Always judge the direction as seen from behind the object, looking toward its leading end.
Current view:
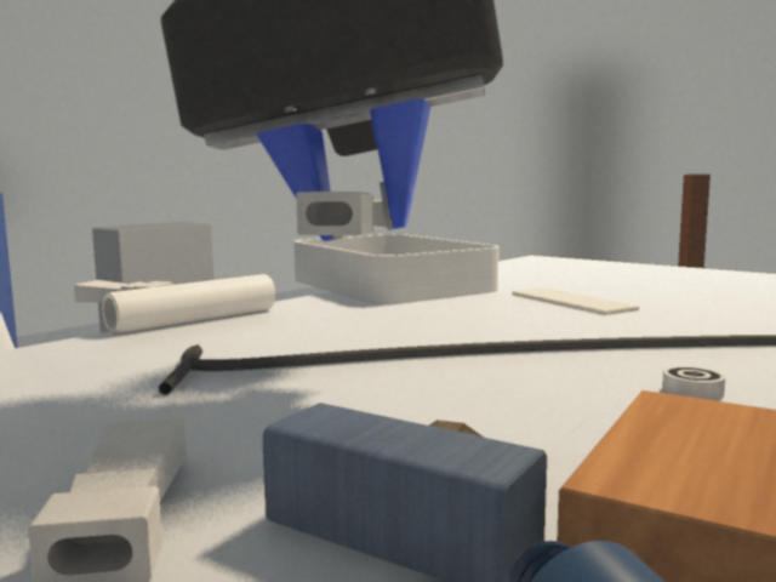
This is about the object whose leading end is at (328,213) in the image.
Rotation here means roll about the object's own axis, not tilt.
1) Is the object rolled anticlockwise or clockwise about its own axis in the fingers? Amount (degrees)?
anticlockwise, 10°
